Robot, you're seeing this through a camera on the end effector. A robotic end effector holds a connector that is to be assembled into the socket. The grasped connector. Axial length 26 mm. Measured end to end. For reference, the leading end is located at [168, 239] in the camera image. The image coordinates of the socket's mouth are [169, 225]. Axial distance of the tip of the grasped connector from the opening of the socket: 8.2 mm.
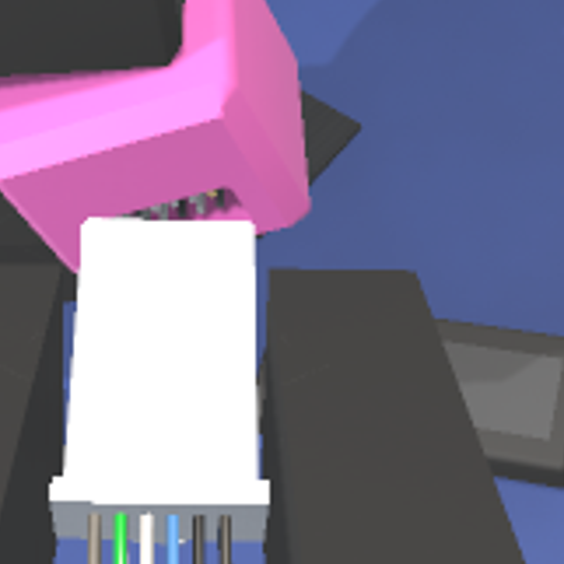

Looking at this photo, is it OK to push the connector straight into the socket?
Not yet. Swing the connector's rear end 2 degrees to the right, pivoting on its leading end. Twist it 24 degrees anticlockwise, as seen from its rear end. Shift the connector 9.1 mm away from the viewer. Then guide it straight in.

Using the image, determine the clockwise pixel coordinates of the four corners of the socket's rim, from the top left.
[82, 225], [229, 185], [255, 225], [112, 262]

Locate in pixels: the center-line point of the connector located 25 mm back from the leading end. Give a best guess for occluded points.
[160, 504]

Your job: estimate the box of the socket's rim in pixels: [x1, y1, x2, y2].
[82, 185, 255, 262]

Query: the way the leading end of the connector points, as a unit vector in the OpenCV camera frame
[0.00, -0.78, 0.62]

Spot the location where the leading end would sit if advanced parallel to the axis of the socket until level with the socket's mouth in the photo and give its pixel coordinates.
[168, 167]
